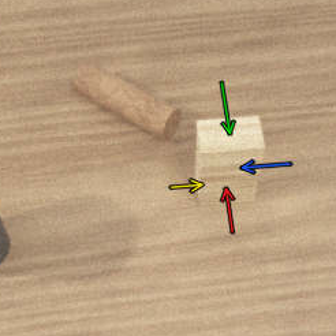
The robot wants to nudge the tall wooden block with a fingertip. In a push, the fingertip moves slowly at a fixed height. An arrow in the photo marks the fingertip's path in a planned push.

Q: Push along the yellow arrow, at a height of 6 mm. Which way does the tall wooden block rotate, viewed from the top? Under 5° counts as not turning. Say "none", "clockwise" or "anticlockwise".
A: none
